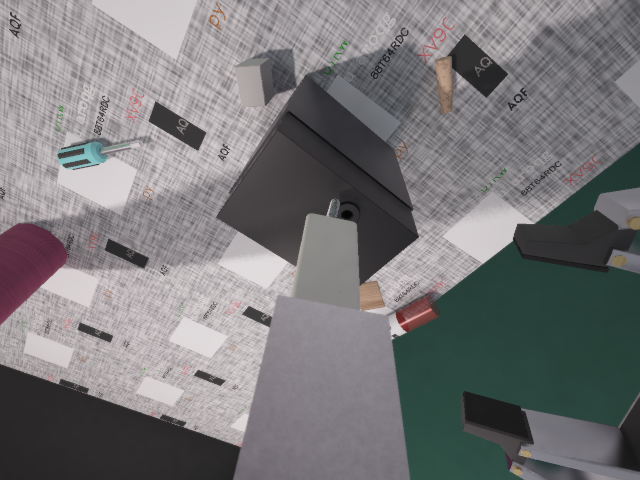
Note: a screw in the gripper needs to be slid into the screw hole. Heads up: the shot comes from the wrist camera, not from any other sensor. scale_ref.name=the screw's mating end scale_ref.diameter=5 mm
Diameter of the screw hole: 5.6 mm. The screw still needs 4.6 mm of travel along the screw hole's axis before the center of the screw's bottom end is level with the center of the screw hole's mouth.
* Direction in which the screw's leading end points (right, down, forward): [0.17, -0.55, 0.82]
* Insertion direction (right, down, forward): [0.06, -0.58, 0.81]
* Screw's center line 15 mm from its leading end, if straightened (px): (334, 217)
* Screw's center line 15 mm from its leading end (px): (331, 216)
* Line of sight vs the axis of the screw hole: 31°
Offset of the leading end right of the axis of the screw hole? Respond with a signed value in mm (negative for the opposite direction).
-6
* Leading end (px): (335, 202)
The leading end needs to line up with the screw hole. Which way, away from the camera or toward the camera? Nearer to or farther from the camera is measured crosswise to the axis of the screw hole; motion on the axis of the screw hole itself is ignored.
Away
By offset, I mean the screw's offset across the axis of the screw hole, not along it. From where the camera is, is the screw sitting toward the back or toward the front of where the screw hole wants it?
front
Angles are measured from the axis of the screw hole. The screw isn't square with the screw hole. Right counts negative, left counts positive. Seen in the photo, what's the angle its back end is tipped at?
6°
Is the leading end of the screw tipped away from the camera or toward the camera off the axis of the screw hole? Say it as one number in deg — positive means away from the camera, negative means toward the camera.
1
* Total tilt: 6°
